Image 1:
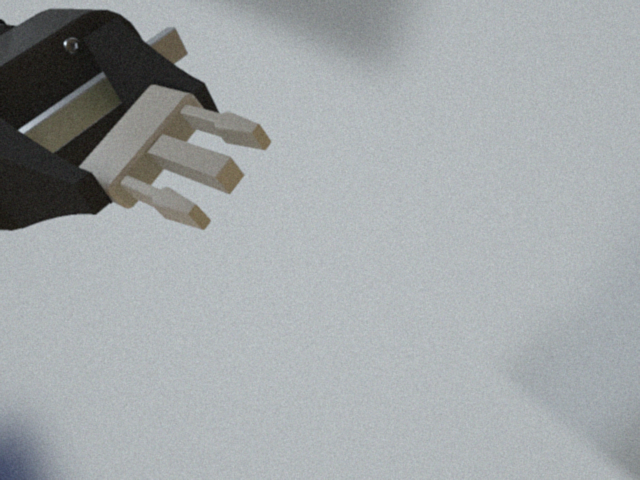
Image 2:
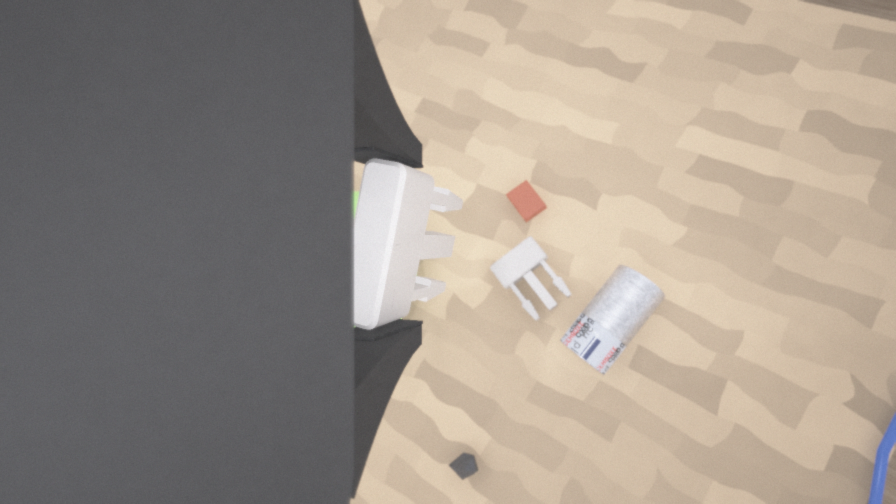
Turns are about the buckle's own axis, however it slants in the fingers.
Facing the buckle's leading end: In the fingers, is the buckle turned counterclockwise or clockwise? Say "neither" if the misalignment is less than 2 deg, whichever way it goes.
counterclockwise
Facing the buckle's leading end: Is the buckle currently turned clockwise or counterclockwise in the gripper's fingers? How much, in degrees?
12 deg counterclockwise
